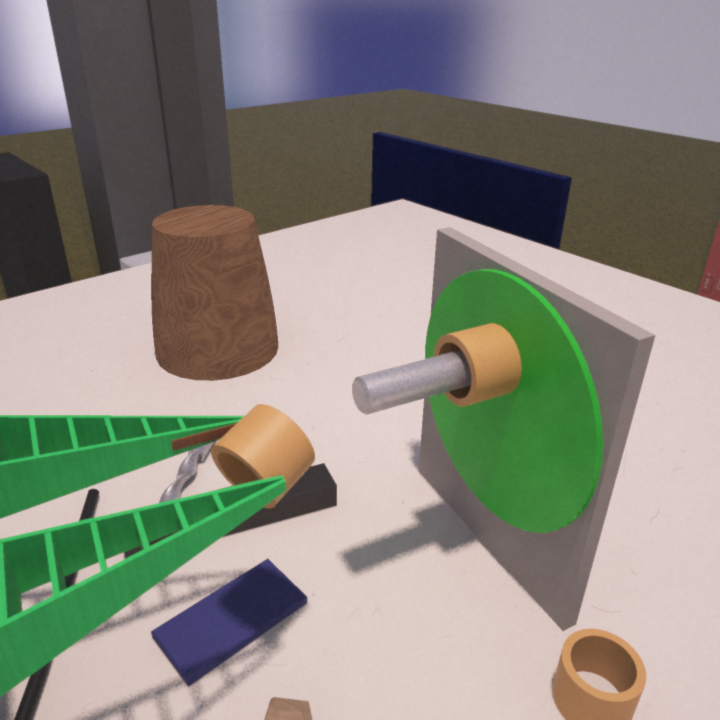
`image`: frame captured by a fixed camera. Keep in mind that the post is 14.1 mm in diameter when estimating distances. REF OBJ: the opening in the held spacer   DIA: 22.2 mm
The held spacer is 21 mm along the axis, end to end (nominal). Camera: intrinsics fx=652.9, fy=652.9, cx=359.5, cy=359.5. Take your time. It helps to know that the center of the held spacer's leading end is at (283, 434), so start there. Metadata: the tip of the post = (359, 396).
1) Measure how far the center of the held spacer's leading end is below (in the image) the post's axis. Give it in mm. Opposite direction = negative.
+5.9

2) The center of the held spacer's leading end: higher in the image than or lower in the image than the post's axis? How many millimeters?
lower, 5.9 mm

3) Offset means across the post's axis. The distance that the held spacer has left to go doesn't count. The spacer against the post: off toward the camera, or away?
away

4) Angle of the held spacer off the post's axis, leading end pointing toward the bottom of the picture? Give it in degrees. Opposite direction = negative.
-27

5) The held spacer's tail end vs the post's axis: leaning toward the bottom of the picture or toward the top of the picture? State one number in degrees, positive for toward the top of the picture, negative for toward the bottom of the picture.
-27

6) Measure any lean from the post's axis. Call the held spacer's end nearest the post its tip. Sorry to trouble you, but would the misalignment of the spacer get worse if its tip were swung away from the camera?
Yes

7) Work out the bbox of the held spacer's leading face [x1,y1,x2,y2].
[253, 403, 315, 464]

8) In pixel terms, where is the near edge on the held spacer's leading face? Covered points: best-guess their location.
(300, 427)

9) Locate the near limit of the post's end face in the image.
(365, 394)

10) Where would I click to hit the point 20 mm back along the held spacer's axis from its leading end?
(244, 475)

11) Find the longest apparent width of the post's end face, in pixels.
33 px

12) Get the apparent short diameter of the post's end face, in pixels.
13 px

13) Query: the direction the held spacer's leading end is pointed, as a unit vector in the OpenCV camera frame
[0.59, -0.60, 0.54]

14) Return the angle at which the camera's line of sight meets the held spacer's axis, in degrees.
67°

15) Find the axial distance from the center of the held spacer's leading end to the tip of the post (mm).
28.6 mm

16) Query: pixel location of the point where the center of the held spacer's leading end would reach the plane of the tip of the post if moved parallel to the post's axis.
(357, 414)

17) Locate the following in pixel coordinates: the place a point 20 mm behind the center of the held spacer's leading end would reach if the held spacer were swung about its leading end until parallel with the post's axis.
(227, 450)
